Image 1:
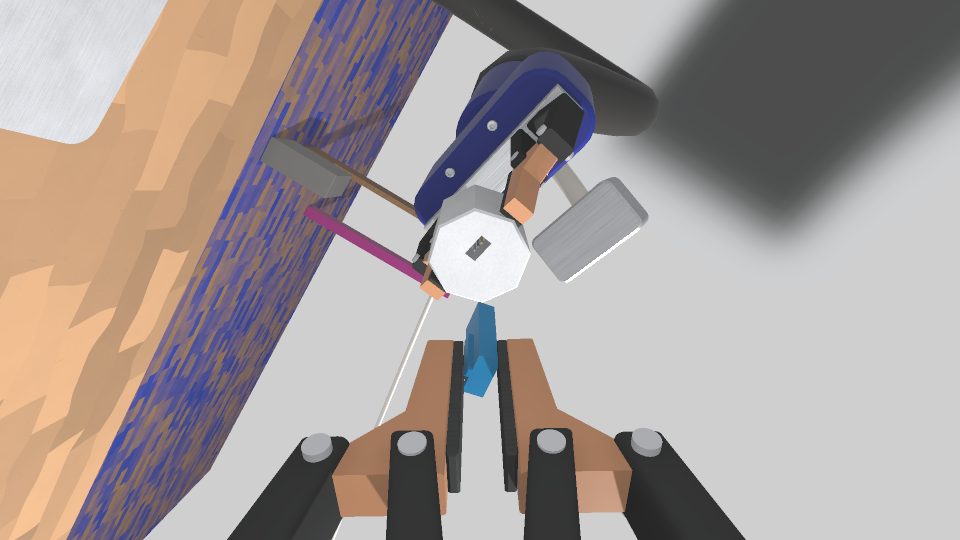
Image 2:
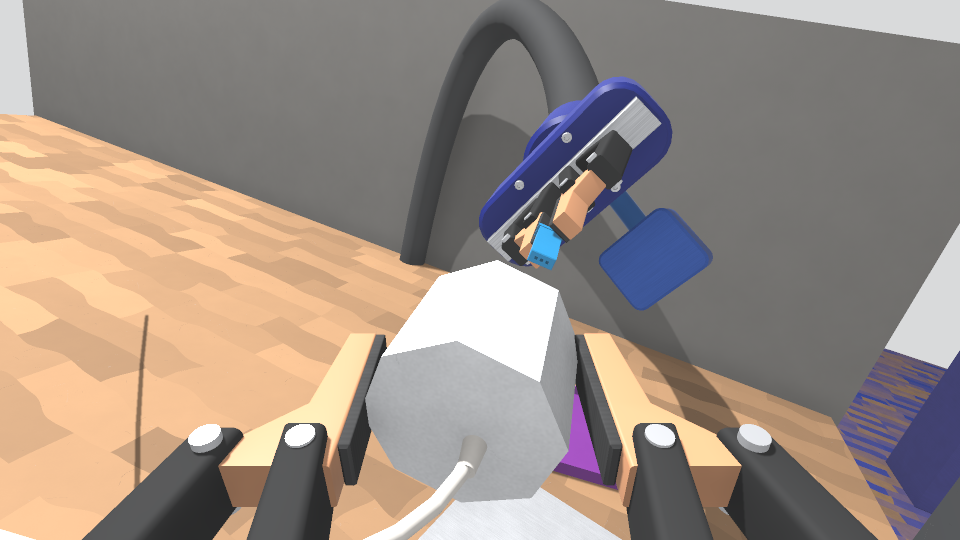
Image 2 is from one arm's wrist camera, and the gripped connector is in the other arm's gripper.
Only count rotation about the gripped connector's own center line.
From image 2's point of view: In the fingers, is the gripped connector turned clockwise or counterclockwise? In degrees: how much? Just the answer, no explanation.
22° counterclockwise
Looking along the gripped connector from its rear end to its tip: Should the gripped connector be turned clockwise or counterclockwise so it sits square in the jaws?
Counterclockwise
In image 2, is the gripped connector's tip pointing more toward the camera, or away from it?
Toward
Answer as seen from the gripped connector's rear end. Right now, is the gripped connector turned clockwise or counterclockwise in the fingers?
Clockwise
